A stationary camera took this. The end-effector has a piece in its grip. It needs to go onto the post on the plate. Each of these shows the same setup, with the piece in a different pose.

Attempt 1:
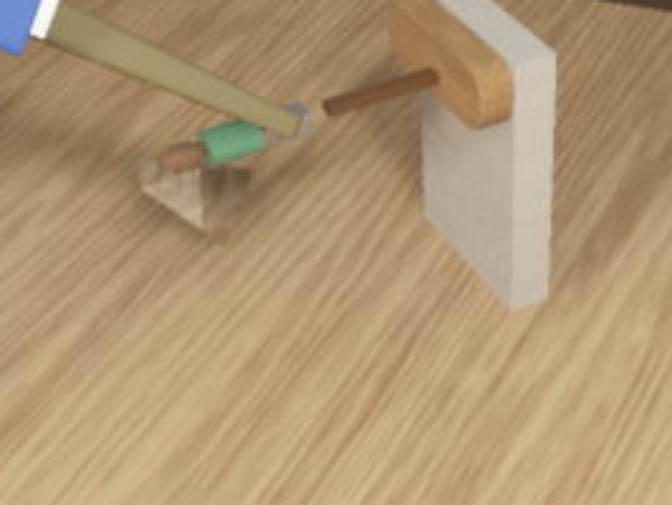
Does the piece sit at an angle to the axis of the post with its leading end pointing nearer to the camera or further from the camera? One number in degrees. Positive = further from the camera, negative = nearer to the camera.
0
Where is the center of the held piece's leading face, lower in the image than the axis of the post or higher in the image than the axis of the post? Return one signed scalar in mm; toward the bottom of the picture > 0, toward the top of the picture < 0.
1.3
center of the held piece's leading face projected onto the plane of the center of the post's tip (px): (329, 110)
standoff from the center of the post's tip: 11.0 mm

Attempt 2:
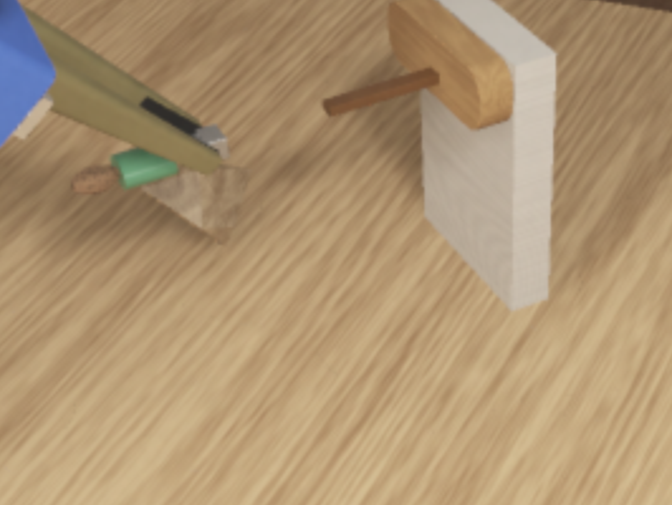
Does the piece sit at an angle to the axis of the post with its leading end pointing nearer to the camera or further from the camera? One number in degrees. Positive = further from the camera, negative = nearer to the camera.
0
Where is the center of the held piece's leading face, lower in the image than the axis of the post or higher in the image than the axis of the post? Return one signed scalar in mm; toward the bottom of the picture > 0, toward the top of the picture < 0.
0.1
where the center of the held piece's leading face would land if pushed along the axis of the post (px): (326, 108)
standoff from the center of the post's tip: 50.2 mm

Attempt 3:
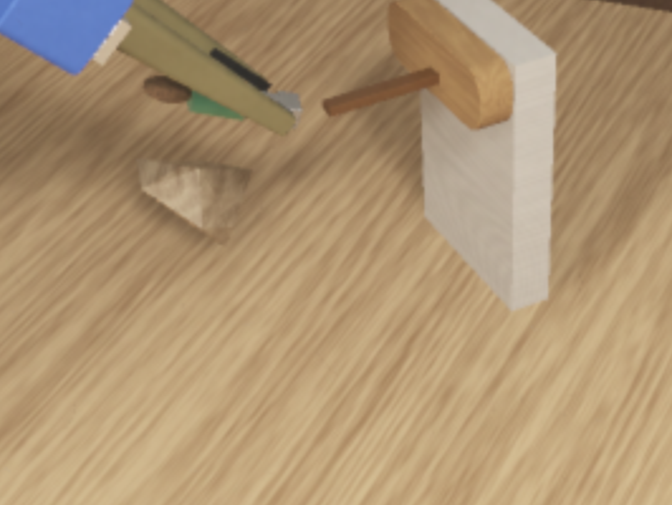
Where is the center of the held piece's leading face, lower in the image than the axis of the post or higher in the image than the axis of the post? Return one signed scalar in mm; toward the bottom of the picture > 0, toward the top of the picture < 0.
-2.4
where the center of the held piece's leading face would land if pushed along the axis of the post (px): (322, 104)
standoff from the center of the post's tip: 12.4 mm

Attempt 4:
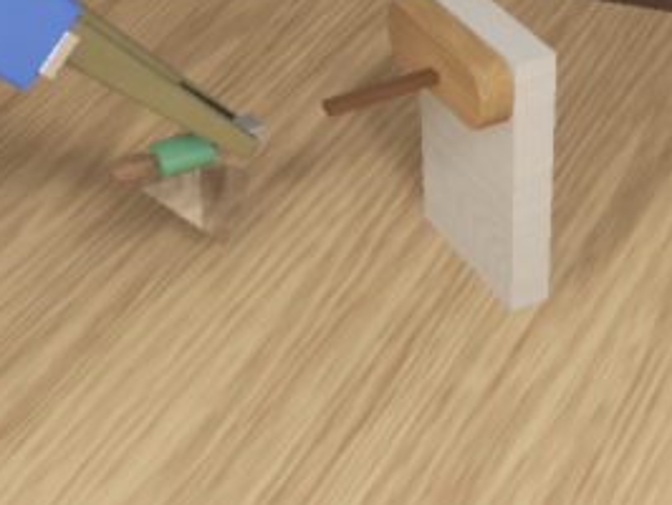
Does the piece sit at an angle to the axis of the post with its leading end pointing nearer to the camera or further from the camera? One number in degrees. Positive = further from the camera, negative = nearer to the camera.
0
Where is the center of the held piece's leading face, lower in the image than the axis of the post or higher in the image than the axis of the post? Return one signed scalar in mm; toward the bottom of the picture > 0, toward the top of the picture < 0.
0.0
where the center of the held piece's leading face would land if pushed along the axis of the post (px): (326, 108)
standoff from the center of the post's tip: 32.7 mm

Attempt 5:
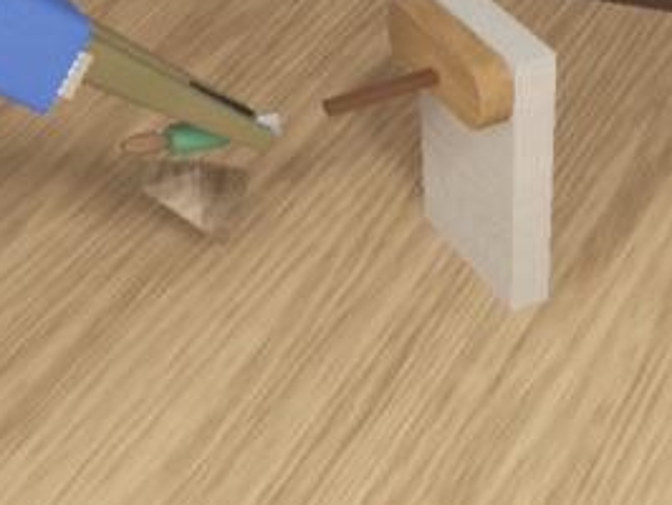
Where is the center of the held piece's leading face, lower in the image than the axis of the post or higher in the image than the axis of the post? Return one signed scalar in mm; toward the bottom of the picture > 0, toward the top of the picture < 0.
0.0
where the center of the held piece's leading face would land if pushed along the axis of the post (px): (326, 108)
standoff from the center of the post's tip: 24.8 mm

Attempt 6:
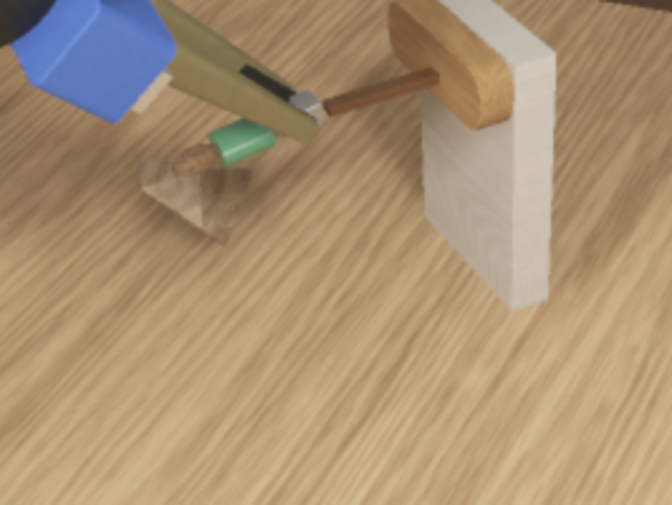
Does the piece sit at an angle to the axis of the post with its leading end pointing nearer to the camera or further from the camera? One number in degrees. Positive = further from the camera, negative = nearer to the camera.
-4
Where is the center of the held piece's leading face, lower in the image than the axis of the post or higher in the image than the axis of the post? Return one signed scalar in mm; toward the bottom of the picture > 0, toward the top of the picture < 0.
-2.4
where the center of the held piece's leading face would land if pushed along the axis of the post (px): (333, 100)
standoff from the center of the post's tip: 8.1 mm

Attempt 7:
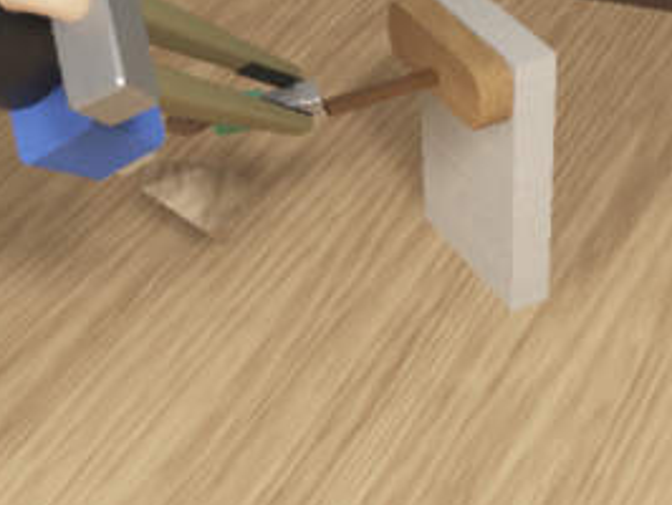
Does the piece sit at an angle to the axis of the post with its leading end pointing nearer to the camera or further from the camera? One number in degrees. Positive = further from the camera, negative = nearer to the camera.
-8
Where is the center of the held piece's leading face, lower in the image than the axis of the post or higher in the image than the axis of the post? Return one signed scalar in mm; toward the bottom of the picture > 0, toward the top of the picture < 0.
-5.5
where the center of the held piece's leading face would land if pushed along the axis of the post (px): (321, 96)
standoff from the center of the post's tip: 1.5 mm

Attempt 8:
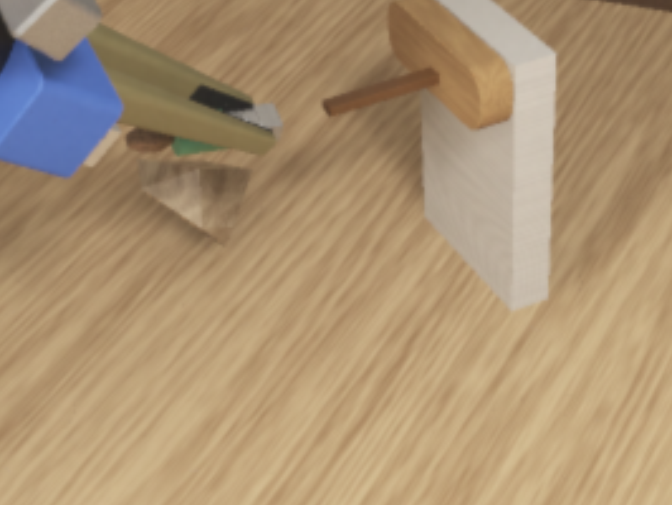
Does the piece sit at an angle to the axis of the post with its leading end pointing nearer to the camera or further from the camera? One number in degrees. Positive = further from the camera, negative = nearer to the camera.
5
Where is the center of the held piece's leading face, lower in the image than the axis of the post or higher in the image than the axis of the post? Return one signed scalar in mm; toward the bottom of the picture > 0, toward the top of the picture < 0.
-0.9
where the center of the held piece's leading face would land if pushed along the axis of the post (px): (323, 107)
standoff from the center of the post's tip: 22.9 mm
